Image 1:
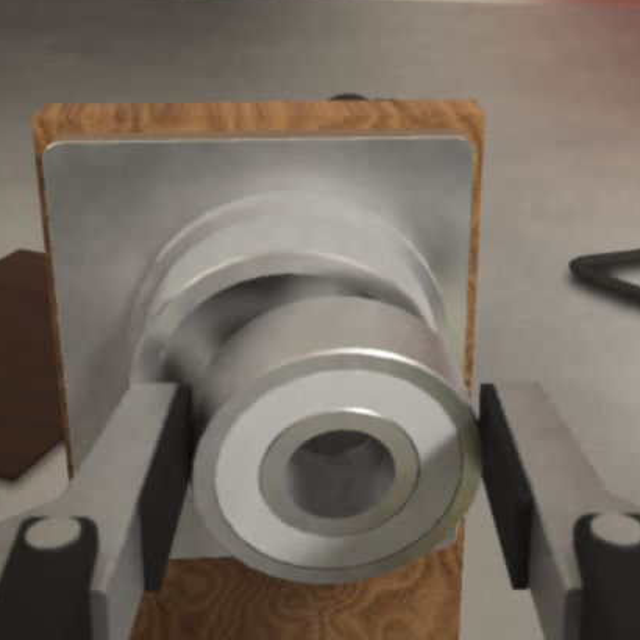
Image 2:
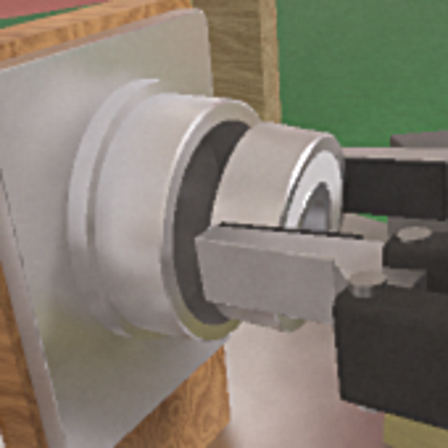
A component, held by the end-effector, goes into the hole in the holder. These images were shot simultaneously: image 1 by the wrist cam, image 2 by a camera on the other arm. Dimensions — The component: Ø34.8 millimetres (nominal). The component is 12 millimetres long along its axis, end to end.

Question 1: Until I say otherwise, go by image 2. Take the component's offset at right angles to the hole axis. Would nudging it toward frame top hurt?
Yes
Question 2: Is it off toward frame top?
Yes
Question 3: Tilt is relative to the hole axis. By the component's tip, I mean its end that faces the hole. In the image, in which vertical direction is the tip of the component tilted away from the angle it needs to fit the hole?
Up
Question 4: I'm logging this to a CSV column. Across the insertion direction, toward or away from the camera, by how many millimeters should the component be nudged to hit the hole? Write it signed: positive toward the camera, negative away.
5.2
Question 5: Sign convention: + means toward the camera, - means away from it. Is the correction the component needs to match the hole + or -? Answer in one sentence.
The correction is +.
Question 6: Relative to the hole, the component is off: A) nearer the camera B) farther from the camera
B
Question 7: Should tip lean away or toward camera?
away
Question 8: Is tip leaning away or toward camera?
toward
